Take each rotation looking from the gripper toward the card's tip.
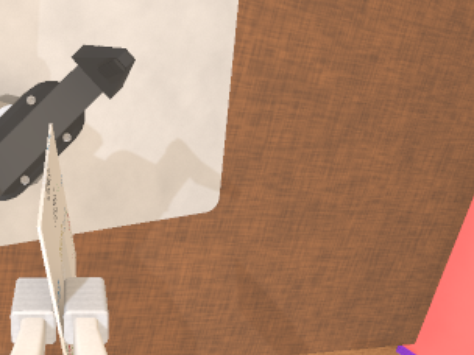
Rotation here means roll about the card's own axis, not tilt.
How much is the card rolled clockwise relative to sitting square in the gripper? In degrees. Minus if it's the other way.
-9.3
